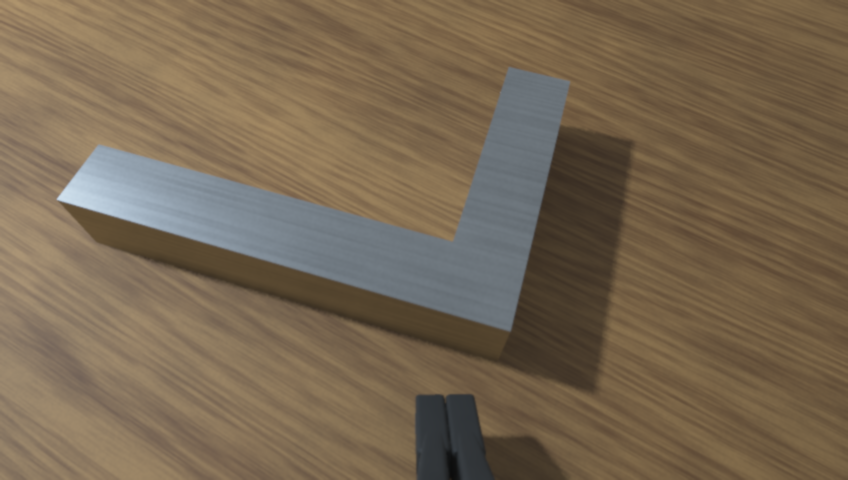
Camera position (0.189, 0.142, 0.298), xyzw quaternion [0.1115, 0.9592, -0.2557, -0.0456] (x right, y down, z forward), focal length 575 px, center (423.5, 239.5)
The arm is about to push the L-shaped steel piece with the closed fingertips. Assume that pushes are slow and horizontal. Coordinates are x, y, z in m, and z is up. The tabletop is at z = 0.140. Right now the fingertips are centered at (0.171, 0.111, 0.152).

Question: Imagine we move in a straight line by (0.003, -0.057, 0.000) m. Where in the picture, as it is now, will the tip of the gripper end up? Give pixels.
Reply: (385, 225)

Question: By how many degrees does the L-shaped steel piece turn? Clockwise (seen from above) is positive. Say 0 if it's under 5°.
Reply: -17
